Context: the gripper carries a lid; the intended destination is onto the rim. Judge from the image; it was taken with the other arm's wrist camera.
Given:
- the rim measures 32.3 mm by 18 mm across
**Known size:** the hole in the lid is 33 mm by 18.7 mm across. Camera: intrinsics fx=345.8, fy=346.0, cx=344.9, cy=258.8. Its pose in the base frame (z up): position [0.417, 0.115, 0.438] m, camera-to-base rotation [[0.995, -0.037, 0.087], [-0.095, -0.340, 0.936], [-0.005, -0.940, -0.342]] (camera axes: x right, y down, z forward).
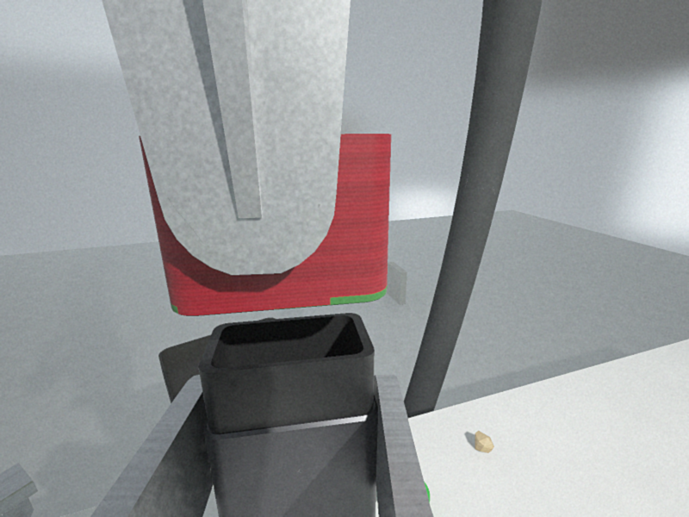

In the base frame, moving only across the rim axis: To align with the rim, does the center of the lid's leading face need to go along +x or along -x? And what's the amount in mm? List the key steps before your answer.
Move right ≈ 0.2 mm, along [1.00, 0.10, 0.00]
Move to the far side ≈ 0.0 mm, along [-0.10, 0.99, -0.03]
x: 0.2 × 1.0 + 0.0 × -0.1 = 0.2 mm
Answer: 0.2 mm +x
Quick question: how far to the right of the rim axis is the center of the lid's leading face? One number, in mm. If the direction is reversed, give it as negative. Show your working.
Leading end at [284, 283], rim at [289, 338]
Gap along the axis ≈ 12.0 mm
Pushed straight on, it lands at [288, 338]
Its miss has a component of 1.2 px left
Scale that way ≈ 4.99 px/mm
Offset = 1.2 / 4.99 = 0.2 mm
Answer: -0.2
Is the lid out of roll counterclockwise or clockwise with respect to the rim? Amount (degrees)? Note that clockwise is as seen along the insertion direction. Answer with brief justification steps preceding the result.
Across its leading end, its midline runs from [183, 290] to [377, 277]
Matched to the rim, that would run from [183, 290] to [377, 277]
So it's rolled about 0°
Answer: 0 degrees
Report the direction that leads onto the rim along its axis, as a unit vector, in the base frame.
[0.00, -0.03, -1.00]
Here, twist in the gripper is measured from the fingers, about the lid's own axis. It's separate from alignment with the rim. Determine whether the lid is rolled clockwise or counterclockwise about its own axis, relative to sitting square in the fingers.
counterclockwise
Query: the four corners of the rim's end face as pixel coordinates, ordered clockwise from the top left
[215, 323], [358, 311], [377, 355], [195, 374]
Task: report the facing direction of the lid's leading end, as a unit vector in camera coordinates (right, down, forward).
[0.01, 0.95, 0.32]
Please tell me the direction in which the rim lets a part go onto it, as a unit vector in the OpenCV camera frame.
[0.01, 0.95, 0.32]
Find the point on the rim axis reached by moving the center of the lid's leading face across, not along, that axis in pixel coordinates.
[285, 283]
